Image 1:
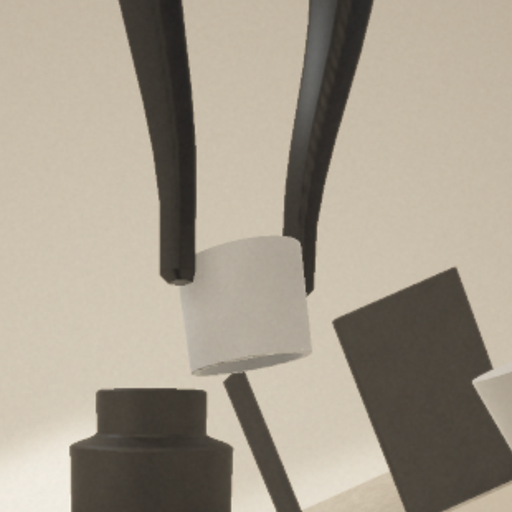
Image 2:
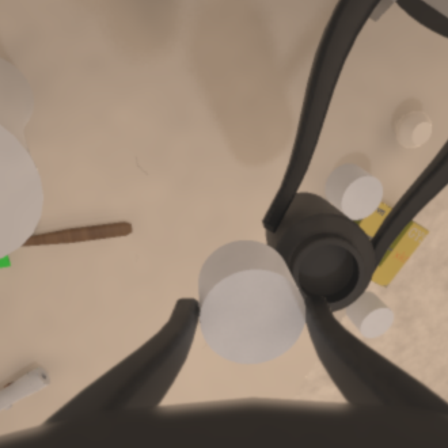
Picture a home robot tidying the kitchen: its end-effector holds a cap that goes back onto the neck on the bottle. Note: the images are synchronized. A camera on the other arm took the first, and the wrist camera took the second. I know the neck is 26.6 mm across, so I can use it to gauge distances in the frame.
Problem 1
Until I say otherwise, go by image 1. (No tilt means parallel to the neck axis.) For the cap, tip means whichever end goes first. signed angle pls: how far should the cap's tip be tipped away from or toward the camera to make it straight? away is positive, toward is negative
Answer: +2°

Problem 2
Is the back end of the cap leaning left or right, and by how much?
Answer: Left, 9°

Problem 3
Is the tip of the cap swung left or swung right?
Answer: It's swung right.

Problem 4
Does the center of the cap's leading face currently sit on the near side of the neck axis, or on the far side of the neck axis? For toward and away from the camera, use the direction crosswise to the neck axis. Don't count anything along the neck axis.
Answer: far side

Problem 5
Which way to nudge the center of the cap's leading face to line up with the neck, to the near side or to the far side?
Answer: near side

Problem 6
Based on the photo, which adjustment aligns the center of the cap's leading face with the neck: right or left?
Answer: left

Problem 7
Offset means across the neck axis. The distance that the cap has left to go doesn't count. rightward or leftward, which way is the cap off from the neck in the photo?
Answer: rightward
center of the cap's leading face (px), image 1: x=250, y=364
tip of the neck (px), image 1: x=151, y=390
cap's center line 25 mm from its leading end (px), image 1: x=238, y=265
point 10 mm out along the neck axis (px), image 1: x=152, y=346
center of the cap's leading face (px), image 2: x=244, y=283
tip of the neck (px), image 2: x=328, y=274
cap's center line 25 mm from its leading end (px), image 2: x=252, y=317
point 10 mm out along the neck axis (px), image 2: x=333, y=282
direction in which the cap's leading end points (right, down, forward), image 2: [-0.11, -0.44, 0.89]
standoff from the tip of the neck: 7.4 mm
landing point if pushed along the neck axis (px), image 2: x=244, y=277
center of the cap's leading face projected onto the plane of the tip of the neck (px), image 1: x=249, y=393

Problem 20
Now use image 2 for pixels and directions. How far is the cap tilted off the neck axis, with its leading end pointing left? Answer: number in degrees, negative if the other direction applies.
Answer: 4

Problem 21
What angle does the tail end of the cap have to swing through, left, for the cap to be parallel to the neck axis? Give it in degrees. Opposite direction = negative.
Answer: 4
